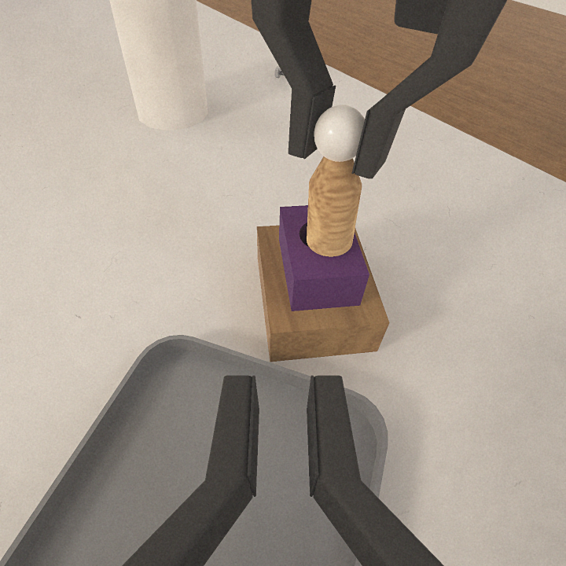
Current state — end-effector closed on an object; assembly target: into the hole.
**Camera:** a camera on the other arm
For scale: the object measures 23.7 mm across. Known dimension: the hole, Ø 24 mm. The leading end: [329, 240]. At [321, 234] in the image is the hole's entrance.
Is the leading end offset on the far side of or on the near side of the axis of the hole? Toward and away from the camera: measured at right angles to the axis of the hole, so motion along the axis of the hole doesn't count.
Near side
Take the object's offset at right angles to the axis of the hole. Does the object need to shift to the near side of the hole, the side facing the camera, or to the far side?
far
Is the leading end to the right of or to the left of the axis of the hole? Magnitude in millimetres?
Right, 4.4 mm
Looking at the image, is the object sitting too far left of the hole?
No
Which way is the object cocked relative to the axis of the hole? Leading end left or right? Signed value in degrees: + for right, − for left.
3
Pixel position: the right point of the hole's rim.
[344, 237]
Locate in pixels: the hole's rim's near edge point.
[319, 250]
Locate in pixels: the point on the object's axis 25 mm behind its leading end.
[333, 202]
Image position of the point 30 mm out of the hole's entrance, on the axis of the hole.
[328, 187]
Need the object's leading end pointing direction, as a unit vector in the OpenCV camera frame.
[0.02, 0.63, 0.78]
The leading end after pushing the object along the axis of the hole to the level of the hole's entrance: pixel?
[329, 241]
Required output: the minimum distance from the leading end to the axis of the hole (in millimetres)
6.2 mm
